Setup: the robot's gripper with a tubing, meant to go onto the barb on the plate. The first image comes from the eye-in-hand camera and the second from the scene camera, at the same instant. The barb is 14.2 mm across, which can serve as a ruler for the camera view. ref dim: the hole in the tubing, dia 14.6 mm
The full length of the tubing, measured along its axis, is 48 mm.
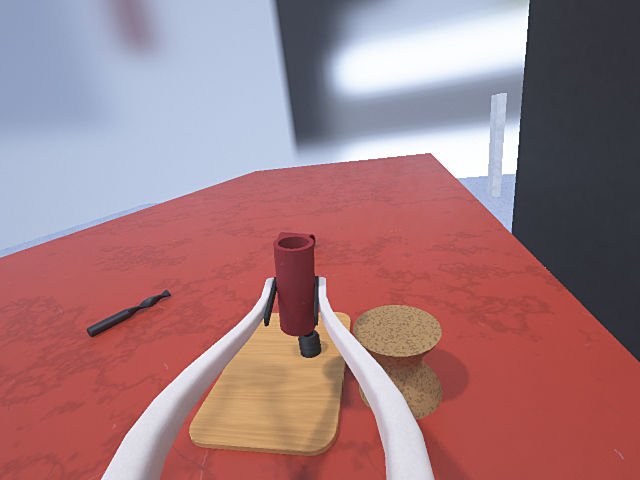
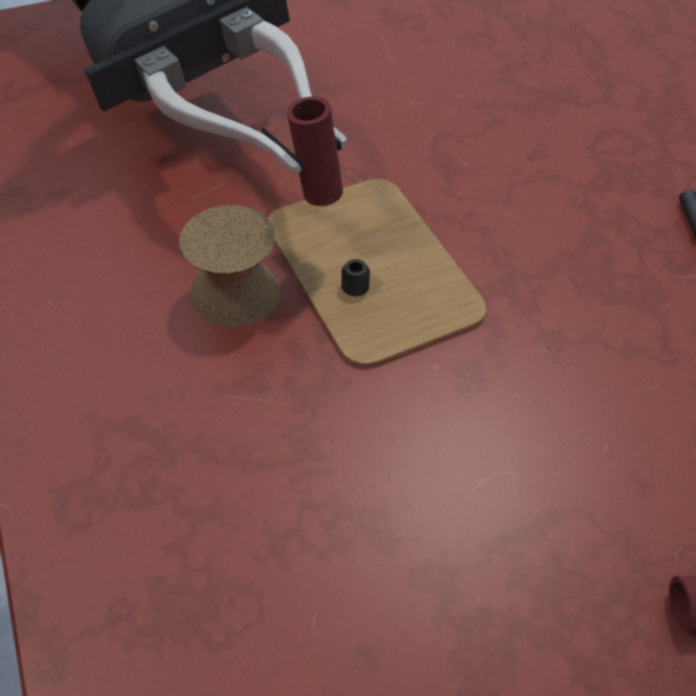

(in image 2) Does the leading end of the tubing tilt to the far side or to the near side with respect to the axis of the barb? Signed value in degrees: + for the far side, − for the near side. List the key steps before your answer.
If it were straight, the tubing would be seen about 48° from end-on
It's seen about 48° from end-on
Its top leans 48 - 48 = 0°
Answer: 0
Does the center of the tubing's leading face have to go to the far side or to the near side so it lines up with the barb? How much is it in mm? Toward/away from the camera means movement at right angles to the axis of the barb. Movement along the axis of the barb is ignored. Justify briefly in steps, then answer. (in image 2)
Image 2: leading end at (323, 192), barb at (355, 267)
Image 1: leading end at (298, 324), barb at (308, 333)
Let g be the gap along the axis, d the offset away from image 2's camera, and s the offset to the right in image 2
s ≈ -15.9 mm
In image 2 it looks 34.7 mm out along the axis: 0.68 g + 0.73 d + 0.02 s = 34.7
In image 1 it looks 5.3 mm out along the axis: 0.82 g - 0.42 d + 0.39 s = 5.3
Solving: g = 26.1 mm, d = 23.6 mm
Answer: near side, 23.6 mm
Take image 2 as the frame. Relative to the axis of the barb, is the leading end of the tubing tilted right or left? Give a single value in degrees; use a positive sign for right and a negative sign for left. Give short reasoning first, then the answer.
Leading end at (323, 192)
30 mm back along its center line: (314, 142)
If it were straight, that would be at (322, 141)
The difference has a component of 8.2 px left
At about 2.24 px/mm, that's 8.2 / 2.24 = 3.7 mm
Its top leans asin(3.7 / 30) = 7° that way, so its leading end points right
Answer: 7
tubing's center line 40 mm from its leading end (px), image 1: (294, 256)
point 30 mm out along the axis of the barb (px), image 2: (357, 221)
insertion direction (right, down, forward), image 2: [-0.01, 0.61, 0.79]
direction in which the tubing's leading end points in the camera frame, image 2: [0.11, 0.60, 0.79]
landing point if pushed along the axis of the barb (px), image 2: (323, 232)
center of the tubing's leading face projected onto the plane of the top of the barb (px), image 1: (305, 364)
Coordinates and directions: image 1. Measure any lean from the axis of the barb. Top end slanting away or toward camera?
toward
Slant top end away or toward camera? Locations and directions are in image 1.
away
